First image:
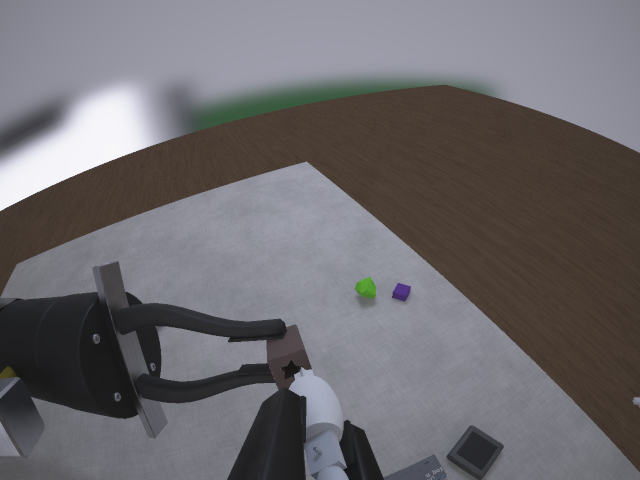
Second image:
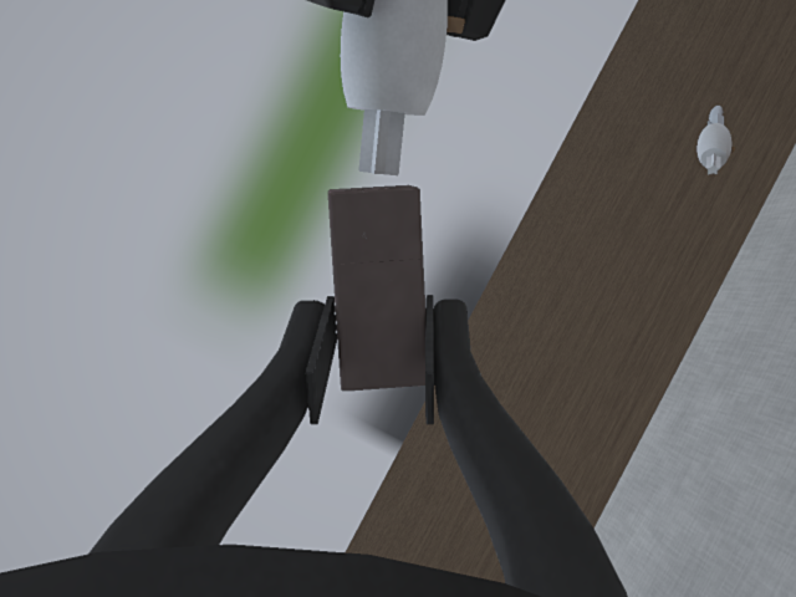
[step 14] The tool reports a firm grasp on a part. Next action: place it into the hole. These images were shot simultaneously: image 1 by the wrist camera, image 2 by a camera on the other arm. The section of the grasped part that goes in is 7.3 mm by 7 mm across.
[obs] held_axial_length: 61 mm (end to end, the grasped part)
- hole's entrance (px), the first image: (291, 370)
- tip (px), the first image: (303, 374)
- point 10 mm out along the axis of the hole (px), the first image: (293, 382)
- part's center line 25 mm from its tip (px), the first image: (314, 415)
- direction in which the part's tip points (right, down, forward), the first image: [-0.17, -0.19, 0.97]
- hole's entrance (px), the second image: (371, 188)
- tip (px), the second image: (380, 173)
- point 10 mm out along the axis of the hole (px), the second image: (368, 128)
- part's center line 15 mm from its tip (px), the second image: (388, 86)
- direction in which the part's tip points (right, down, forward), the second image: [-0.10, 0.98, 0.19]
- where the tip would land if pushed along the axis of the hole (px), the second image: (381, 186)
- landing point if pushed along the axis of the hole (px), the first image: (303, 371)
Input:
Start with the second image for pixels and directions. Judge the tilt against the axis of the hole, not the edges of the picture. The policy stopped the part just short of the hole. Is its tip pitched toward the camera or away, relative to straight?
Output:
Its tip is pitched away from the camera.
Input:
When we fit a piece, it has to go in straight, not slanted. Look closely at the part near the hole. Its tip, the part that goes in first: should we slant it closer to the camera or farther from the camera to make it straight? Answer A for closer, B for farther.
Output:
A
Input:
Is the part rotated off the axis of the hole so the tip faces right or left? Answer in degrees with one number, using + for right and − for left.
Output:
-9
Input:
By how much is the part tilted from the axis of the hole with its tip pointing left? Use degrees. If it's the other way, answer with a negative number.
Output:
9
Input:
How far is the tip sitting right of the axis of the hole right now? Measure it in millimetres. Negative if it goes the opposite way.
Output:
2
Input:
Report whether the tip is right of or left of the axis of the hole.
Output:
right
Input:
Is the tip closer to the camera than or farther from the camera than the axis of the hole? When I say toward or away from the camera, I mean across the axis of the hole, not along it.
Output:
farther
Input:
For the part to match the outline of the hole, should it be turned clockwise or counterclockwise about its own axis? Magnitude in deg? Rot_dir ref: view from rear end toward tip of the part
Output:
16 degrees clockwise
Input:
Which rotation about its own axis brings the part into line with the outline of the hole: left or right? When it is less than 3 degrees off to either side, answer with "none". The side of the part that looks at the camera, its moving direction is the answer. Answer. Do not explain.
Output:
left
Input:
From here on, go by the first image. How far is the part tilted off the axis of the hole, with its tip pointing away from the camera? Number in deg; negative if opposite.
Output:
-9
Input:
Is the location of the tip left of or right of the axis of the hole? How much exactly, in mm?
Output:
4 mm right
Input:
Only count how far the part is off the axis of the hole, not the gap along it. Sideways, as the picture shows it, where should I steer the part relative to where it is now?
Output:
Further left
